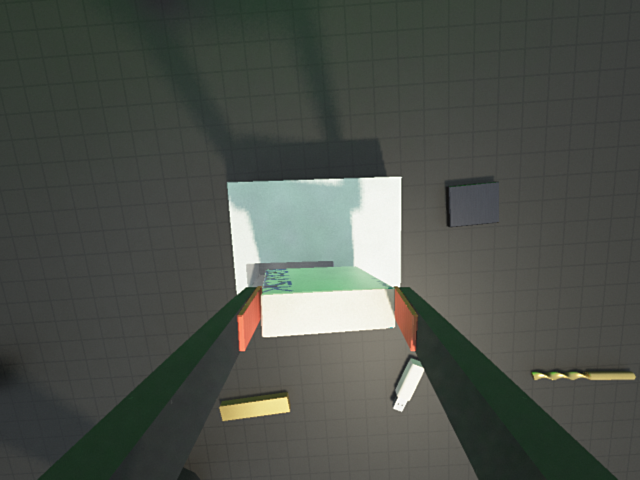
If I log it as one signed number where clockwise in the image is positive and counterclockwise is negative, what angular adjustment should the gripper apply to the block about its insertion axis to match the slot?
-1.9°
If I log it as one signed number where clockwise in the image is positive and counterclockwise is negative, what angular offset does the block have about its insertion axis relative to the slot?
1.9°
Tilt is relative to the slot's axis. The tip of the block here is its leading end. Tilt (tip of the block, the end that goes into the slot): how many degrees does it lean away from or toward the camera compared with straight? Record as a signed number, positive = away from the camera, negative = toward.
8.9°
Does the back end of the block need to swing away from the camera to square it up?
Yes
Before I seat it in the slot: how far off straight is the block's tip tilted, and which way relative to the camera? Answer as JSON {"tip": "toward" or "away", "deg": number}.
{"tip": "away", "deg": 8.9}
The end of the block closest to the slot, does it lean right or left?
It leans left.
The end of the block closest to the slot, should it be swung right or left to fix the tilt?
It should be swung right.
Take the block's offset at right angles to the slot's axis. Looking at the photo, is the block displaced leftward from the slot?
No
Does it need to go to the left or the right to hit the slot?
left
